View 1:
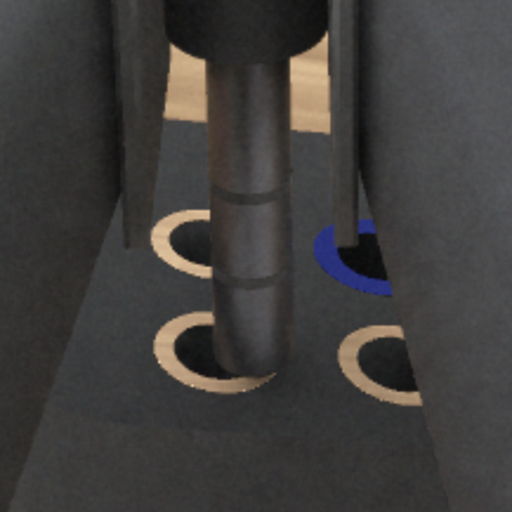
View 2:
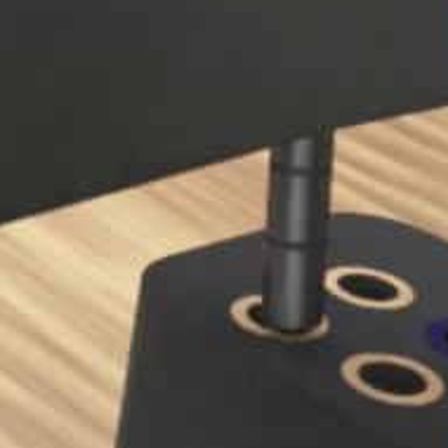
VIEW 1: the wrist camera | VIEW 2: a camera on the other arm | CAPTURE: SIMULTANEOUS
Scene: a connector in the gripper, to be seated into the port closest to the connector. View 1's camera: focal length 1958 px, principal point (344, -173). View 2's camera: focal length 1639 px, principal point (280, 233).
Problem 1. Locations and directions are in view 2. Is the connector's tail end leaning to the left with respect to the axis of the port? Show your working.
Tip at (291, 327)
10 mm back along its center line: (297, 232)
If it were straight, that would be at (309, 237)
The difference has a component of 12.8 px to the left
At about 10.06 px/mm, that's 12.8 / 10.06 = 1.3 mm
Its tail end leans asin(1.3 / 10) = 7° that way, so its tip points to the right
Answer: Yes
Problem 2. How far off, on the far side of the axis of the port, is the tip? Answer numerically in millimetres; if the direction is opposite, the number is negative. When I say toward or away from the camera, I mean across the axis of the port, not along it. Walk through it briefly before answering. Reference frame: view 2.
View 2: tip at (291, 327), port at (279, 317)
View 1: tip at (254, 360), port at (217, 351)
Let g be the gap along the axis, d the offset away from view 2's camera, and s the offset to the right in view 2
s ≈ 1.4 mm
In view 2 it looks -0.8 mm out along the axis: 0.91 g + 0.42 d = -0.8
In view 1 it looks 3.0 mm across the axis (right is positive): -0.71 d + 0.7 s = 3.0
Solving: g = 0.4 mm, d = -2.8 mm
Answer: -2.8
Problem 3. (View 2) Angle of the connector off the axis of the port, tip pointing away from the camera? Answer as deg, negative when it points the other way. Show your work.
Tip at (291, 327)
10 mm back along its center line: (297, 232)
If it were straight, that would be at (309, 237)
The difference has a component of 4.1 px further from the camera
At about 3.78 px/mm, that's 4.1 / 3.78 = 1.1 mm
Its tail end leans asin(1.1 / 10) = 6° that way, so its tip points nearer to the camera
Answer: -6
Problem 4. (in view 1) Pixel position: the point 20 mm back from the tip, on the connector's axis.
(249, 142)
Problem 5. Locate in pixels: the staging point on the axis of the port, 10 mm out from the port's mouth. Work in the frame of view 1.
(235, 246)
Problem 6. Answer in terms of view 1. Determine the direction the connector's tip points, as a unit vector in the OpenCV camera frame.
[0.00, 0.93, 0.38]
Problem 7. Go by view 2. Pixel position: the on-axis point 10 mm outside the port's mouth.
(296, 229)
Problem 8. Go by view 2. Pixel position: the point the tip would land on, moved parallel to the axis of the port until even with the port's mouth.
(290, 332)
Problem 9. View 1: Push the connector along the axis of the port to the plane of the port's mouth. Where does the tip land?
(253, 366)
